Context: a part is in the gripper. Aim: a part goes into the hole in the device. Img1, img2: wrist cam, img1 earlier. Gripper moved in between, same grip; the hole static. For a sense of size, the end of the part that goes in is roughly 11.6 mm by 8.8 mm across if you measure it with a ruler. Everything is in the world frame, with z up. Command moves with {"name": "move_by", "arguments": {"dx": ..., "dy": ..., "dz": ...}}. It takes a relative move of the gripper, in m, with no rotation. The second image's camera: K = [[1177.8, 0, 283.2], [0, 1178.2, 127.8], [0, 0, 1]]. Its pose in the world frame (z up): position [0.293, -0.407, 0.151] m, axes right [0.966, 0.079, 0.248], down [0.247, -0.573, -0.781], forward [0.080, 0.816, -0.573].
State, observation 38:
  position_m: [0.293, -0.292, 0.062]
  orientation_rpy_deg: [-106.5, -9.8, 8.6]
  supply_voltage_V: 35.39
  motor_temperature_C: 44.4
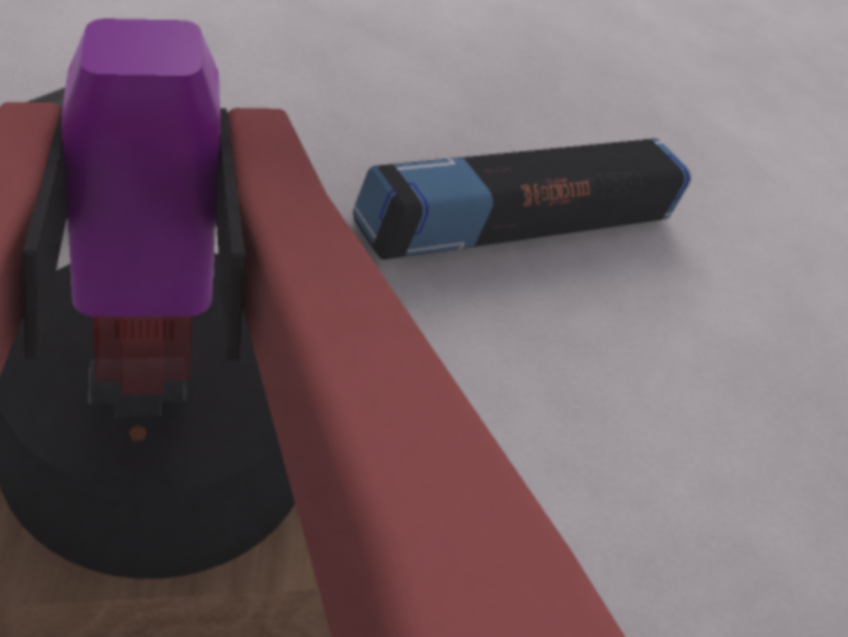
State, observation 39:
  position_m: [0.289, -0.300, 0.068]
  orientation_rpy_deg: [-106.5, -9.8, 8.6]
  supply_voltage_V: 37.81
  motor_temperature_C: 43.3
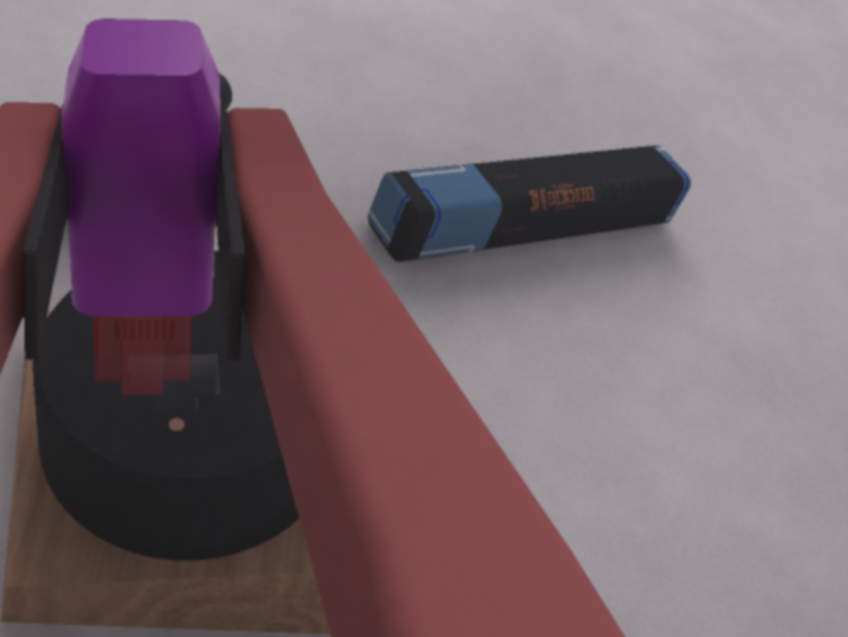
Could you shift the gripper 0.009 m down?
{"name": "move_by", "arguments": {"dx": 0.000, "dy": 0.000, "dz": -0.009}}
